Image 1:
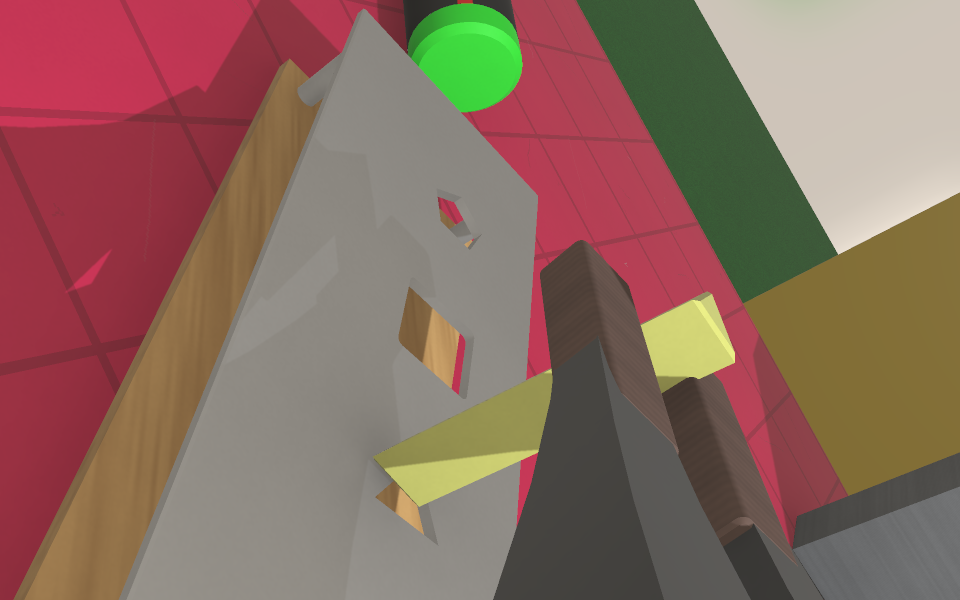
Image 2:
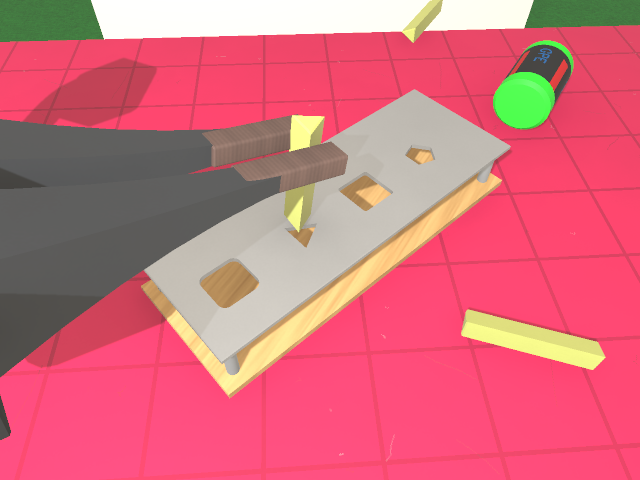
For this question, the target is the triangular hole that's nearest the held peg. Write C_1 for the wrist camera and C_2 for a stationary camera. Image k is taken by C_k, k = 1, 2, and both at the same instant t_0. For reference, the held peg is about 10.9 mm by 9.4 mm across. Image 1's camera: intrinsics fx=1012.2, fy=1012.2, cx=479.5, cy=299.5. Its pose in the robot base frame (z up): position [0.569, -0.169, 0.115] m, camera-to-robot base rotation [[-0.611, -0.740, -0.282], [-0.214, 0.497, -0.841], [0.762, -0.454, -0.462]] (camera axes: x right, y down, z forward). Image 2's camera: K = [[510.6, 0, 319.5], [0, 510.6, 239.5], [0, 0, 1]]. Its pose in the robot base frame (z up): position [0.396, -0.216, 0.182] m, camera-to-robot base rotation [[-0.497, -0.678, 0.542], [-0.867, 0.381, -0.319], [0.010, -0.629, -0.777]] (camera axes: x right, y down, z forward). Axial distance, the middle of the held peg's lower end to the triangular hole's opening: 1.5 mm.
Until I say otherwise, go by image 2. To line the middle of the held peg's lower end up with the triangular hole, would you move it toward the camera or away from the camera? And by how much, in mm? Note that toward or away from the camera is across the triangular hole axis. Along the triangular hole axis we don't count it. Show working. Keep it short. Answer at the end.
Image 2: tip at [297, 221], triangular hole at [302, 233]
Image 1: tip at [396, 468], triangular hole at [410, 500]
Let g be the gap along the axis, d the offset away from image 2's camera, and s the offset to the right in image 2
s ≈ -1.8 mm
In image 2 it looks 4.8 mm out along the axis: 0.64 g + 0.77 d + 0.01 s = 4.8
In image 1 it looks -5.0 mm across the axis (down is positive): -1.0 d - 0.02 s = -5.0
Solving: g = 1.5 mm, d = 5.0 mm
Final answer: 5.0 mm toward
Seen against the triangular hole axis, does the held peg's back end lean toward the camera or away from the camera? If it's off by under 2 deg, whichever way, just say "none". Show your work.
Tip at [297, 221]
50 mm back along its center line: [309, 123]
If it were straight, that would be at [294, 120]
The difference has a component of 2.5 px toward the camera
At about 1.94 px/mm, that's 2.5 / 1.94 = 1.3 mm
Its back end leans asin(1.3 / 50) = 1° that way, so its tip points away from the camera
Final answer: none
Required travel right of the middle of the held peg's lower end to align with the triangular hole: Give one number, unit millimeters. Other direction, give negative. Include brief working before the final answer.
Tip at [297, 221], triangular hole at [302, 233]
Gap along the axis ≈ 1.5 mm
Pushed straight in, it lands at [297, 223]
Its miss has a component of 4.4 px left
Scale that way ≈ 2.5 px/mm
Offset = 4.4 / 2.5 = 1.8 mm
Final answer: 1.8
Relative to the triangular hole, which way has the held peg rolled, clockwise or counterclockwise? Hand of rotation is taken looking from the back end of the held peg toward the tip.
Clockwise
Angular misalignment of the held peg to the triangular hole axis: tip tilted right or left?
Left
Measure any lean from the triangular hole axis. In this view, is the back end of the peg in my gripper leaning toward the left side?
No
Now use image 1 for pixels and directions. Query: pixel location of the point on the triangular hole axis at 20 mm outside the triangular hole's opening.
[518, 447]
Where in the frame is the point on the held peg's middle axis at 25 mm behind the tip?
[542, 398]
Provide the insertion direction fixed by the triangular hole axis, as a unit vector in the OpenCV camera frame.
[-0.76, 0.45, 0.46]
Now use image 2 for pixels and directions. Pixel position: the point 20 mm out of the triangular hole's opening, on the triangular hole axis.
[301, 198]
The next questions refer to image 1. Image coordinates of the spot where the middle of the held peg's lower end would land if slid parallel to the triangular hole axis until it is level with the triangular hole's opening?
[389, 472]
